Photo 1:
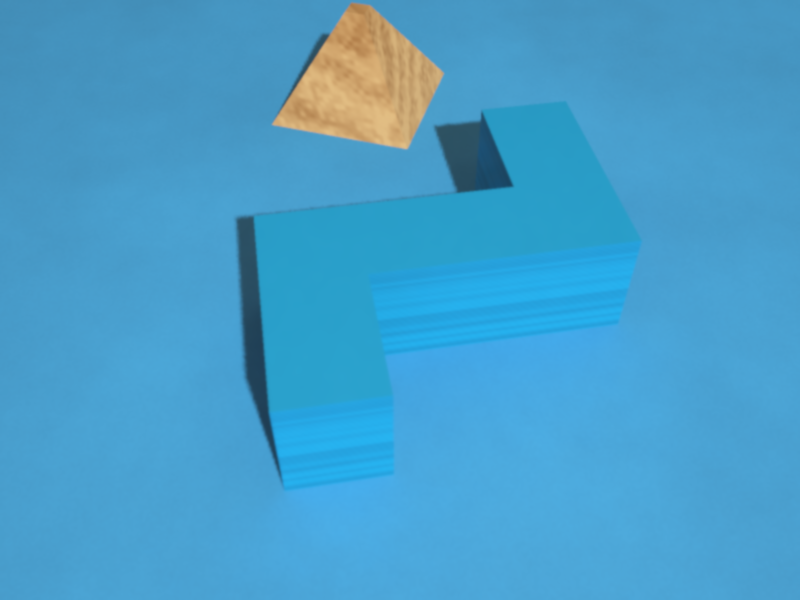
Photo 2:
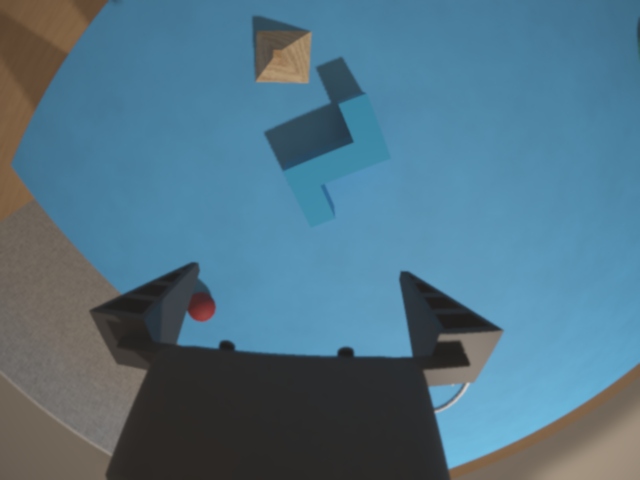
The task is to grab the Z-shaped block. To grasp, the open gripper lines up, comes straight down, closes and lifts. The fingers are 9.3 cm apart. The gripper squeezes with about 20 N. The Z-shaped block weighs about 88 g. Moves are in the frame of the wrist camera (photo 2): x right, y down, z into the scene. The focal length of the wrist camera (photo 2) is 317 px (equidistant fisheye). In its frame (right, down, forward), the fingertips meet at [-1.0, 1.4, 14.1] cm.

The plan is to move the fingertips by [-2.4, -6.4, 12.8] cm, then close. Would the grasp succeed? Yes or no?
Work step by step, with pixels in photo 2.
Open fingertips: [228, 181] and [334, 184]
Their height above the table: 1.4 cm
Way in: clear.
The fingers overlap it by 1.4 cm from their tips.
Width at the pads: 2.4 cm
Once gripped, the pads press on it about 10° from head-on.
Weight: about 88 g
Center of mass: [336, 159], 3.1 cm horizontally from the middle of where it's gripped
The pads can hold that.
Answer: Yes
